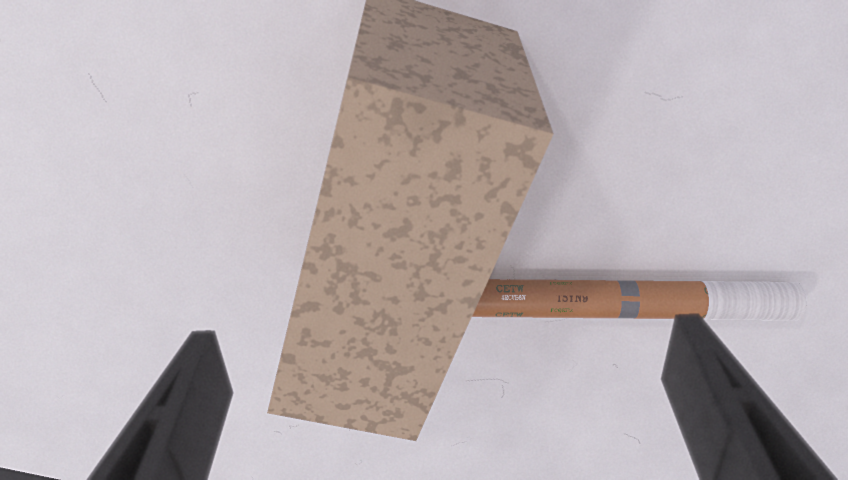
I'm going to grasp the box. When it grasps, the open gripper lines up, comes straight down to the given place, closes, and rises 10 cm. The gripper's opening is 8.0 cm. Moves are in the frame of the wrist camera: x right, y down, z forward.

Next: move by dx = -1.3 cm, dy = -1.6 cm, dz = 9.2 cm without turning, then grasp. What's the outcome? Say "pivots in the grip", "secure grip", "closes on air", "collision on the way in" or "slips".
secure grip
